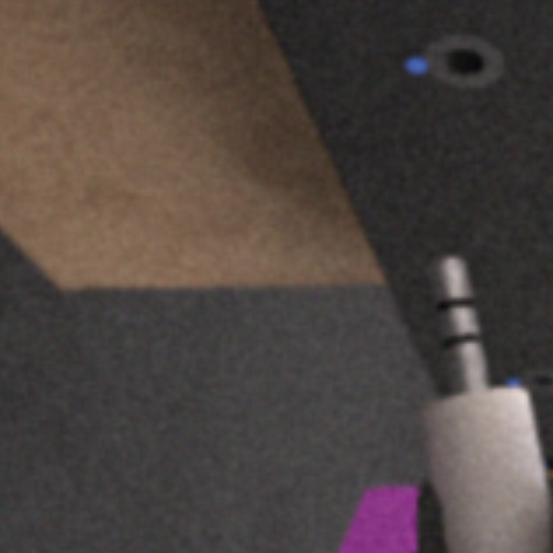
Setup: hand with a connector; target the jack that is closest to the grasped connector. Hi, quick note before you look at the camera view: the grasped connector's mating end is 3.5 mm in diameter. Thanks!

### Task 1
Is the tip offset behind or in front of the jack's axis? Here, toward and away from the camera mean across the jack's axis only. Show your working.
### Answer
Tip at (445, 260), jack at (464, 62)
Gap along the axis ≈ 22.1 mm
Pushed straight in, it lands at (455, 66)
Its miss has a component of 5.8 px away from the viewer
Scale that way ≈ 6.5 px/mm
Offset = 5.8 / 6.5 = 0.9 mm
Final answer: Behind

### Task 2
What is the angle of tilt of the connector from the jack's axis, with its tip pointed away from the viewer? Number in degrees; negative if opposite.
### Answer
-12

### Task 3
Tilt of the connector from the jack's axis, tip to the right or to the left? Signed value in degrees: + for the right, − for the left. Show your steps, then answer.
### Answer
Tip at (445, 260)
20 mm back along its center line: (486, 464)
If it were straight, that would be at (435, 456)
The difference has a component of 52.4 px to the right
At about 10.98 px/mm, that's 52.4 / 10.98 = 4.8 mm
Its rear end leans asin(4.8 / 20) = 14° that way, so its tip points to the left
Final answer: -14
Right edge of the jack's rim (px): (485, 64)
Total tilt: 18°
